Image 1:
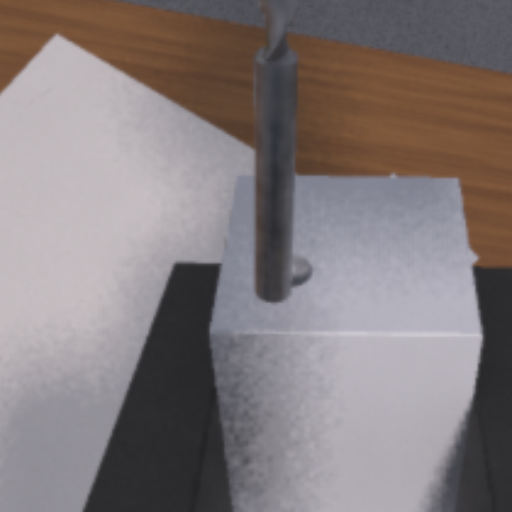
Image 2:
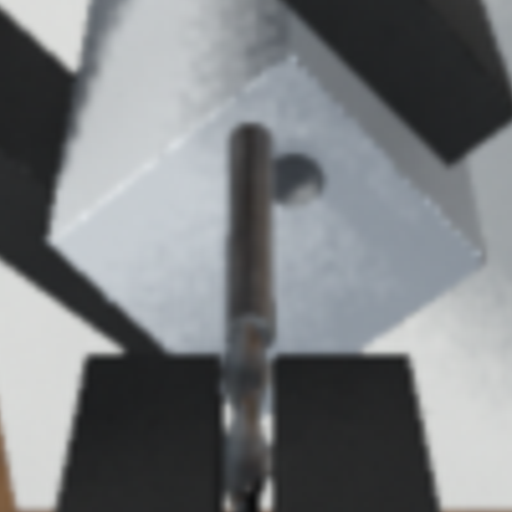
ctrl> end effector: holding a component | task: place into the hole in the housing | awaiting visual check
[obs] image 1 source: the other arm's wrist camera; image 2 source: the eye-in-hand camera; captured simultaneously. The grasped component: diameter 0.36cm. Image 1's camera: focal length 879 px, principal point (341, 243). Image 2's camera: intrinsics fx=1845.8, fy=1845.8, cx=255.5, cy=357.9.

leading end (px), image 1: (273, 293)
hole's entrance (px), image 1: (288, 270)
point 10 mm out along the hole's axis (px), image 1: (284, 195)
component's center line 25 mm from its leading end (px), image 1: (276, 59)
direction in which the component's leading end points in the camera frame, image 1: [-0.06, 0.79, 0.61]
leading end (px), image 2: (250, 138)
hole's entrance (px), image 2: (293, 180)
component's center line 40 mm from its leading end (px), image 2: (249, 482)
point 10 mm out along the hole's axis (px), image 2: (296, 244)
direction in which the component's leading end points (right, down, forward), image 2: [0.00, -0.64, 0.77]
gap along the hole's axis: 2.9 mm
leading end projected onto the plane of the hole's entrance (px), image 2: (250, 120)
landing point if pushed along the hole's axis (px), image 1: (274, 314)
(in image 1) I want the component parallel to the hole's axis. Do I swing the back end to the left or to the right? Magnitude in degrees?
left, 3 degrees
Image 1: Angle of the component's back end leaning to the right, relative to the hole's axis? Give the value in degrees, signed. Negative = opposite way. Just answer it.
3
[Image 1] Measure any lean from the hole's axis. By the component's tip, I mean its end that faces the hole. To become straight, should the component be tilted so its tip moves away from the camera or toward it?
It should be tilted so its tip moves away from the camera.
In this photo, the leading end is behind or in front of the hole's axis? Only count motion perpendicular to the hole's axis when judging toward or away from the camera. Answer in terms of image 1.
in front
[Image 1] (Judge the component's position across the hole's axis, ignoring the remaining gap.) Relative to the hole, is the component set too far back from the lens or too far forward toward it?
Too far forward toward the lens, 6.4 mm.
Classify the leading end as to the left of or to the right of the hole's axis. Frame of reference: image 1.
left
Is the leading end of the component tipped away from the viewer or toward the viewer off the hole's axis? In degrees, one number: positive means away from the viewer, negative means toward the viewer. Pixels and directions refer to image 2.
-4
